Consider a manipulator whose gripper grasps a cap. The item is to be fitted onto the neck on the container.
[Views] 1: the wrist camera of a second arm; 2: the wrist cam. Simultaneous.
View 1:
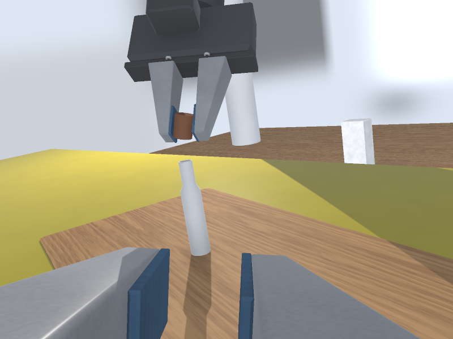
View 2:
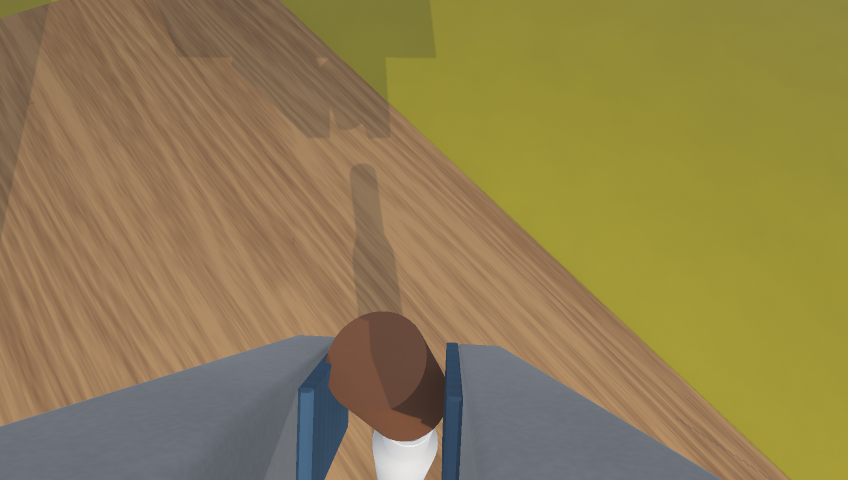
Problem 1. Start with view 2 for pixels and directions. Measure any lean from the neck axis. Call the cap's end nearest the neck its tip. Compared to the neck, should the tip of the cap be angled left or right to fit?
Left.

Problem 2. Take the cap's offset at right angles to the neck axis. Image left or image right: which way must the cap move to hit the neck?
Image right

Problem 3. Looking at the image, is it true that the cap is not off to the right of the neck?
Yes

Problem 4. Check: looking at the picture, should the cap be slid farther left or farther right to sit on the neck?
Farther right
